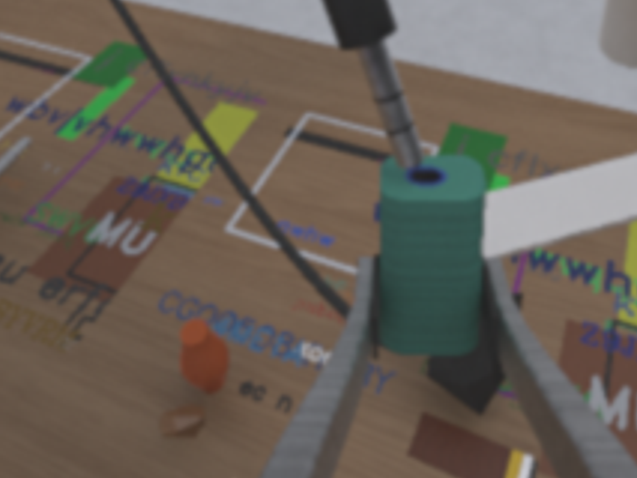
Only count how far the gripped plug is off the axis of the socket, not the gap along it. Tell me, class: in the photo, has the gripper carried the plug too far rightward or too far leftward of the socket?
It has carried it too far leftward.
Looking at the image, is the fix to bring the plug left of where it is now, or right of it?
The fix is to bring it right.
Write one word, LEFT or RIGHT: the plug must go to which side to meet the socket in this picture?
RIGHT
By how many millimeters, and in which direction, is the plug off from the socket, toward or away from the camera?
3 mm toward the camera
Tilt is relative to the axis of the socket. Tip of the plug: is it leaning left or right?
Right.
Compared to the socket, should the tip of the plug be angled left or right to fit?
Left.
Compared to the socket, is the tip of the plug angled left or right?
Right.
